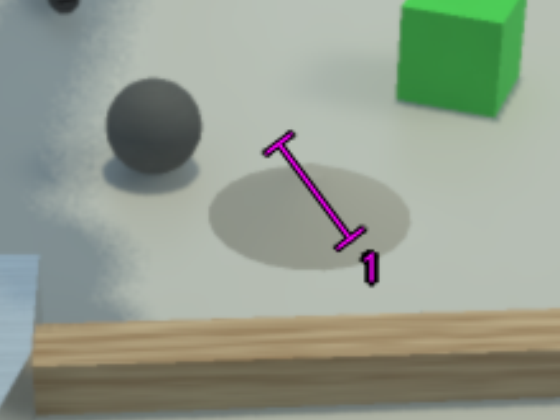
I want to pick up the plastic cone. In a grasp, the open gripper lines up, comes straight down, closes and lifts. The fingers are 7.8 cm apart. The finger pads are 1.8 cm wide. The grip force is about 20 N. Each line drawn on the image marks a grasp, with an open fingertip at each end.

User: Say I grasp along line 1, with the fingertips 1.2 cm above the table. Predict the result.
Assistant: It slips out of the fingers as they lift.
